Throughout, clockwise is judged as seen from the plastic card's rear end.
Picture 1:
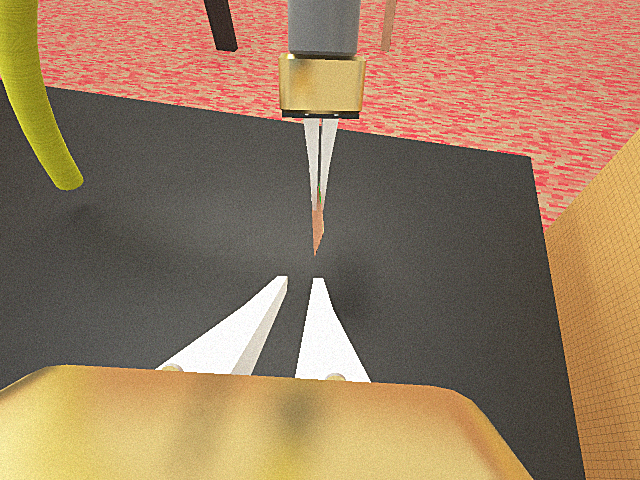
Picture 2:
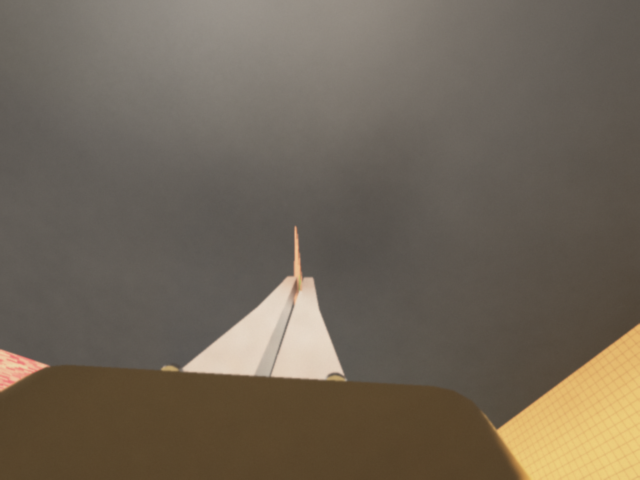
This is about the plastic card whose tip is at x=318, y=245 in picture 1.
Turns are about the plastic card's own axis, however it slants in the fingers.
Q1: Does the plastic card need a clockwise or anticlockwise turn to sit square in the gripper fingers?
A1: clockwise

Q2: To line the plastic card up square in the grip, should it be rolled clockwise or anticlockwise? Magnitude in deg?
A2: clockwise, 9°
